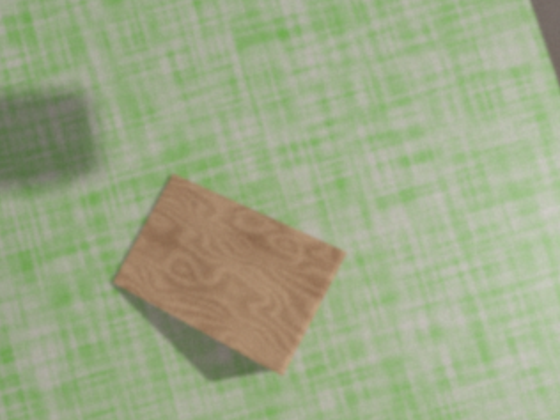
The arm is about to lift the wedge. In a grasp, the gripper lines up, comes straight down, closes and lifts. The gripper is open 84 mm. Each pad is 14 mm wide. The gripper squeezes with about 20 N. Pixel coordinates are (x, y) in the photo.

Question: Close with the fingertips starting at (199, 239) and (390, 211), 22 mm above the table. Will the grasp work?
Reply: No.
